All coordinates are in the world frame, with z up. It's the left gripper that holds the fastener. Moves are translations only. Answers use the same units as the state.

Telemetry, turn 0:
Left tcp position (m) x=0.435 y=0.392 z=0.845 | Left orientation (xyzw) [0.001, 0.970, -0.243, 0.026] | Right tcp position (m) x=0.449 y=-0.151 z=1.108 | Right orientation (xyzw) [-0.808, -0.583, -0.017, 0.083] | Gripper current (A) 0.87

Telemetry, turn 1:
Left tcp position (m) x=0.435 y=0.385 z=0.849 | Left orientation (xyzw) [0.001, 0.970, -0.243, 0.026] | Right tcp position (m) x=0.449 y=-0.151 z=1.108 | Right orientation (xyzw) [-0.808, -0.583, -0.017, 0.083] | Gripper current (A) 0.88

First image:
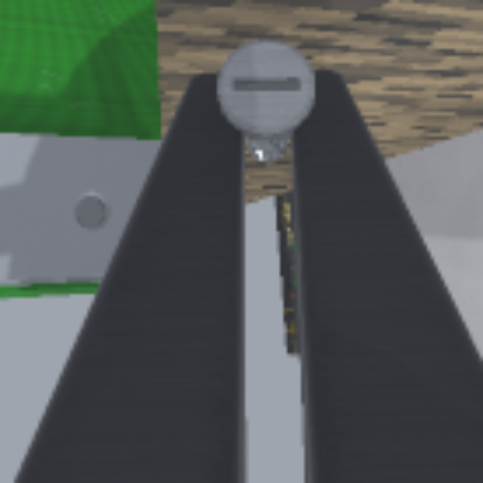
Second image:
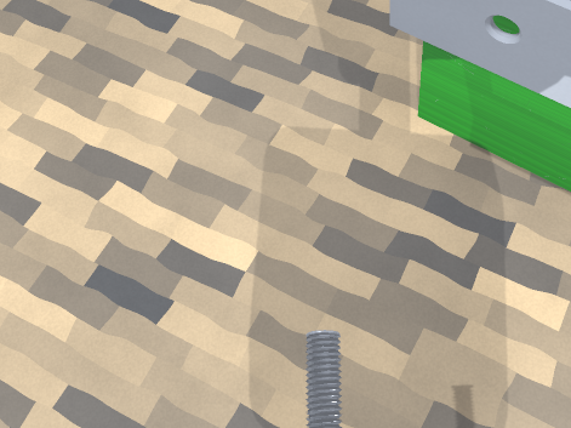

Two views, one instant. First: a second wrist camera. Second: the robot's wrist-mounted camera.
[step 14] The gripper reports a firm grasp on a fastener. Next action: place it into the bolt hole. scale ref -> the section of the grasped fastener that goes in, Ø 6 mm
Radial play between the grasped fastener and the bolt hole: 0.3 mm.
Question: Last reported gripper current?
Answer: 0.88 A

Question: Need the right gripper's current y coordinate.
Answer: -0.151

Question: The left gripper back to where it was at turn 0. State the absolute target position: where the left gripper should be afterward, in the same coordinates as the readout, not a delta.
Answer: x=0.435 y=0.392 z=0.845
